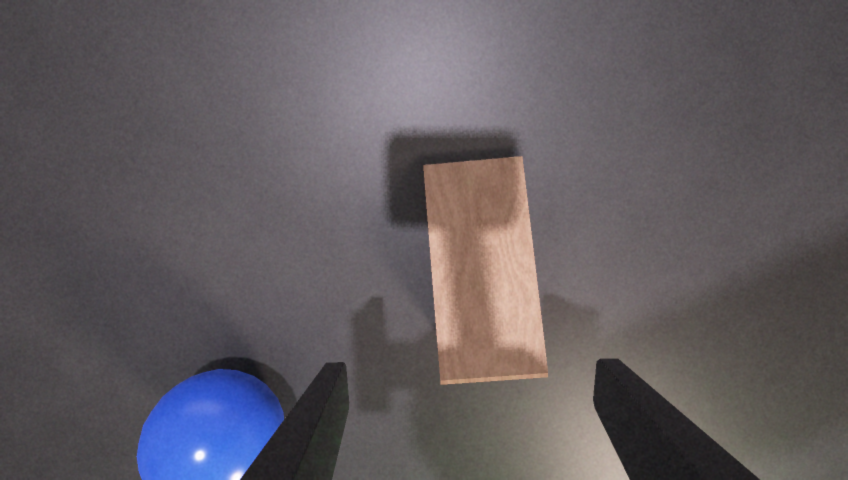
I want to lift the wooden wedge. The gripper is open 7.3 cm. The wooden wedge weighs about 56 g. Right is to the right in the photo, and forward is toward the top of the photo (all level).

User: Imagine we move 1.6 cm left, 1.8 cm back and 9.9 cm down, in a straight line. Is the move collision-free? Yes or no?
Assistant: No

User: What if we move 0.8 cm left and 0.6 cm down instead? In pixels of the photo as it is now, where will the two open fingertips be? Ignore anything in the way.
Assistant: (326, 372) and (562, 369)
